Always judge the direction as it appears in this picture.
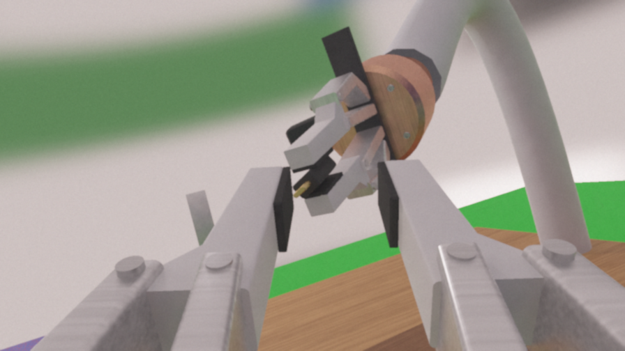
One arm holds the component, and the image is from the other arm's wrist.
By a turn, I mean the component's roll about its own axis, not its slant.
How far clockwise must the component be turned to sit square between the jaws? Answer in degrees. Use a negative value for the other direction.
25

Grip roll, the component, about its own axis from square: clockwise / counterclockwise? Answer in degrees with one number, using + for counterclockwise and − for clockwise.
25
